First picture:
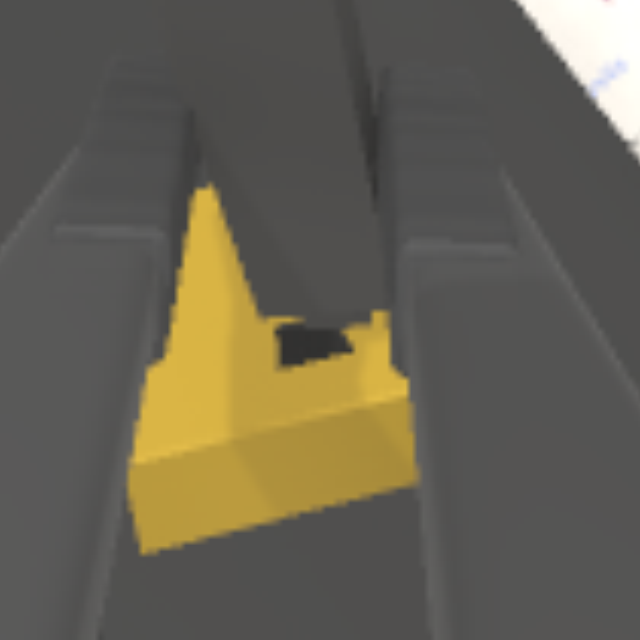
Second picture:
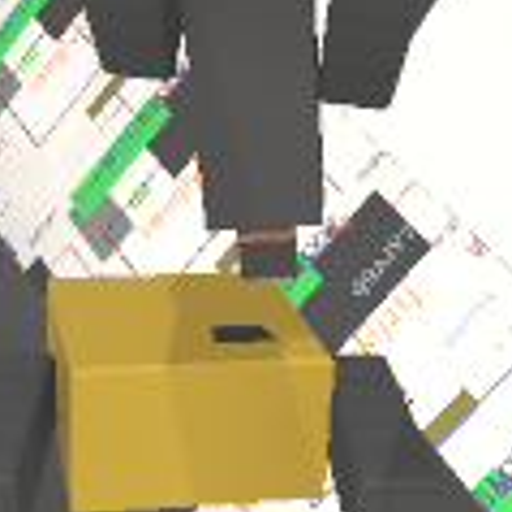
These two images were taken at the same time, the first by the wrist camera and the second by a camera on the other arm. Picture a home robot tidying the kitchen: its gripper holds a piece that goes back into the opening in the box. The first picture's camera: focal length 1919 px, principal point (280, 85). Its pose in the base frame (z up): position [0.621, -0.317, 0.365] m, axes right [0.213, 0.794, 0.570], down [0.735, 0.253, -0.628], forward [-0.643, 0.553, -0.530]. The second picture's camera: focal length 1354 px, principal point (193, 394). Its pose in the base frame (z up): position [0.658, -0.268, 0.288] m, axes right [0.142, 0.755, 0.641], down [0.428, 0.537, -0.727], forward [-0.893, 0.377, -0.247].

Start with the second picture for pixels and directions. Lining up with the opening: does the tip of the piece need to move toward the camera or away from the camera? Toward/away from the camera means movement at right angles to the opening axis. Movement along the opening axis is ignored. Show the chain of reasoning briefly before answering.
The second picture: tip at (270, 272), opening at (240, 333)
The first picture: tip at (339, 311), opening at (310, 339)
Let g be the gap along the axis, d the offset away from the second picture's camera, and s the offset to the right in the second picture
s ≈ 2.8 mm
In the second picture it looks 6.3 mm out along the axis: 0.93 g + 0.37 d = 6.3
In the first picture it looks 2.2 mm out along the axis: 0.56 g + 0.83 d - 0.03 s = 2.2
Solving: g = 7.8 mm, d = -2.5 mm
So: Away

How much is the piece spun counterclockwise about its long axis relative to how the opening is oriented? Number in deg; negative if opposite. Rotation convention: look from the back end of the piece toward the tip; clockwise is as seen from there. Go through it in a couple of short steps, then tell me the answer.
Across its tip, its midline runs from (242, 274) to (299, 271)
Matched to the opening, that would run from (243, 276) to (298, 268)
So it's rolled about 17° clockwise
So: -17

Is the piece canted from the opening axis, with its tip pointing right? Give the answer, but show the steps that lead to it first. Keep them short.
Tip at (270, 272)
20 mm back along its center line: (255, 73)
If it were straight, that would be at (281, 73)
The difference has a component of 25.7 px left
At about 10.41 px/mm, that's 25.7 / 10.41 = 2.5 mm
Its back end leans asin(2.5 / 20) = 7° that way, so its tip points right
So: Yes

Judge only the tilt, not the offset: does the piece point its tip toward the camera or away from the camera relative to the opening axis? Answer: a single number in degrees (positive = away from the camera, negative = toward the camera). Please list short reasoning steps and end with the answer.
If it were straight, the piece would be seen about 71° from end-on
It's seen about 72° from end-on
Its back end leans 72 - 71 = 1° away from the camera, so its tip points toward the camera
So: -1
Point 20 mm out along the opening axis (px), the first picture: (300, 201)
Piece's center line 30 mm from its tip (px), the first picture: (277, 76)
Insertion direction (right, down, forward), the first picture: [0.05, 0.67, 0.74]
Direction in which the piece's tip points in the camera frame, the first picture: [0.18, 0.67, 0.72]
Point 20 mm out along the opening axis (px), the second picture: (249, 146)
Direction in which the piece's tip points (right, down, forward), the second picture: [0.09, 0.92, 0.38]
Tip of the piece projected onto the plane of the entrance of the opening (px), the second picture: (266, 343)
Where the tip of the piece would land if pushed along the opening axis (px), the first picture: (342, 361)

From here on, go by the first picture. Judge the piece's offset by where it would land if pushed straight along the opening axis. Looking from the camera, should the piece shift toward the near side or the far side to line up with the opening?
Far side

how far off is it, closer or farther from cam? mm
closer, 2.5 mm
